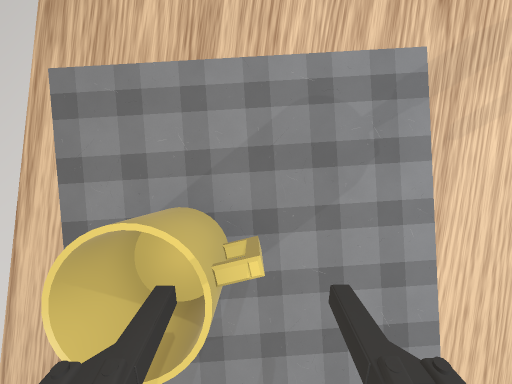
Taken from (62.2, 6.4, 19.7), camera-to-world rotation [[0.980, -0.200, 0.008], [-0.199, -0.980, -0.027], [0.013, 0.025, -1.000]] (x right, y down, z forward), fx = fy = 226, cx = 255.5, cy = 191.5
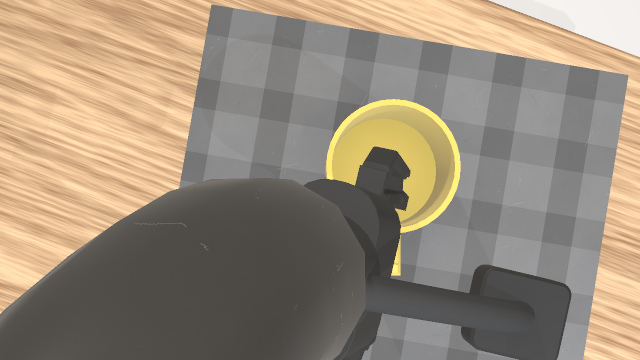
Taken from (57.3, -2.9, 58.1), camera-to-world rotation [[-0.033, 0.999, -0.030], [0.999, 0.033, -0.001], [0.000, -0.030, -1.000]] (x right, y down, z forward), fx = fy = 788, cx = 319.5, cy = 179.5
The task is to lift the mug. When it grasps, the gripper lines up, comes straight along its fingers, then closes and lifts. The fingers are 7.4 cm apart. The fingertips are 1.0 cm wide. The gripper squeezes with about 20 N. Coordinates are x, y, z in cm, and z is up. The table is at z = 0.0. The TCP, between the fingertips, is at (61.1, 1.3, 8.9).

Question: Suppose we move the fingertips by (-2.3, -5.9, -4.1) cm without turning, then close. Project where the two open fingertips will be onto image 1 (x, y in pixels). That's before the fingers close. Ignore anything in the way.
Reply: (181, 357) and (291, 356)

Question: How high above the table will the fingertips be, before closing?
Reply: 4.8 cm

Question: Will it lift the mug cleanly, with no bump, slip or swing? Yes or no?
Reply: No
